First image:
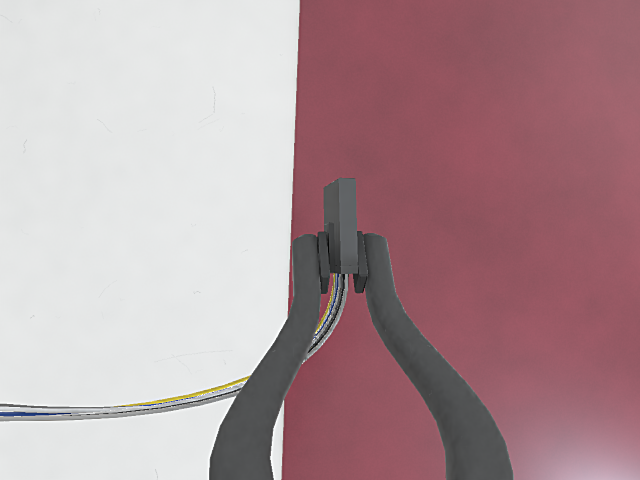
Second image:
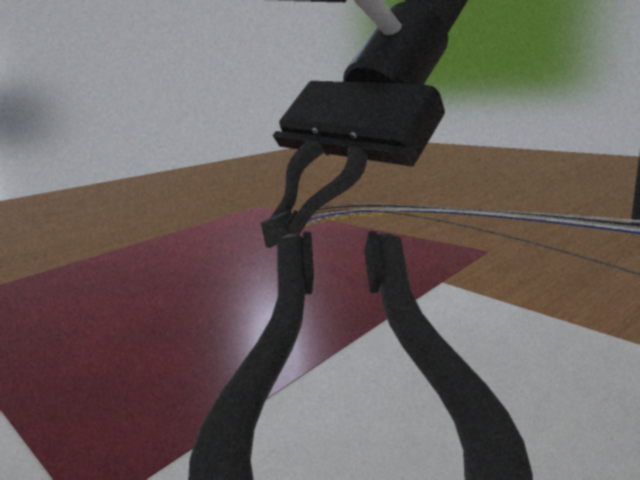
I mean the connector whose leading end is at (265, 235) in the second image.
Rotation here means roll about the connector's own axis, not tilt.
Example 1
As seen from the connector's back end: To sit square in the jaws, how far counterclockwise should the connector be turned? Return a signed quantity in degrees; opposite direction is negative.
+8
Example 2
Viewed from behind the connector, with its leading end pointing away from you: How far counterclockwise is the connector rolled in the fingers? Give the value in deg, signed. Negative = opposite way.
-8
